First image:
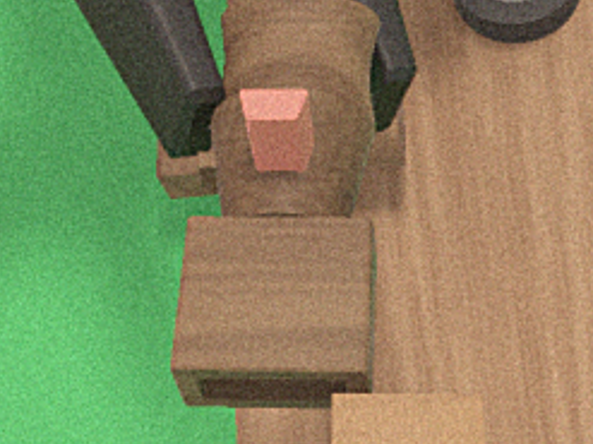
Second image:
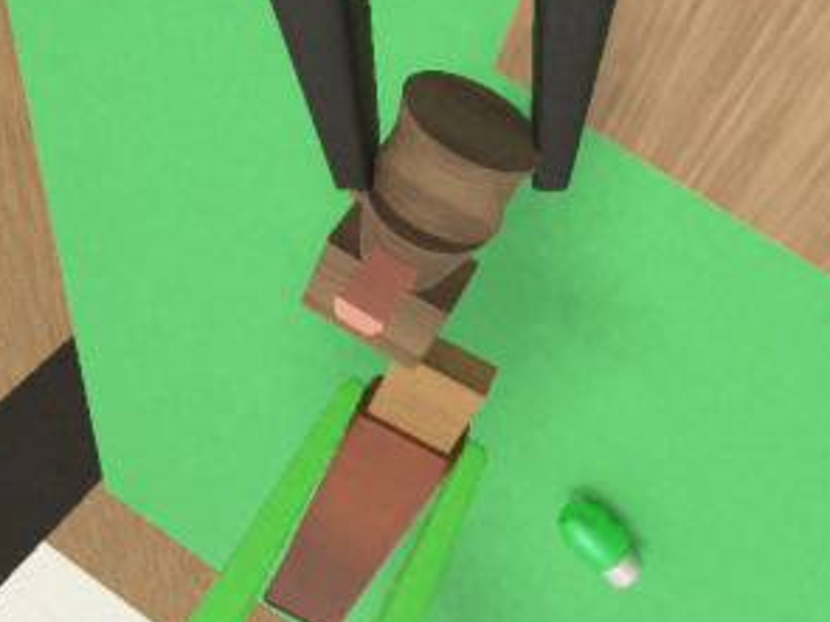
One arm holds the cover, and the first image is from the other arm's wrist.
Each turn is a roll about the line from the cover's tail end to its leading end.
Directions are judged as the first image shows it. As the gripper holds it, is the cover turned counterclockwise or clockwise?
Counterclockwise
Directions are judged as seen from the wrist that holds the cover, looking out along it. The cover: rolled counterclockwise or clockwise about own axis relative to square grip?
Clockwise
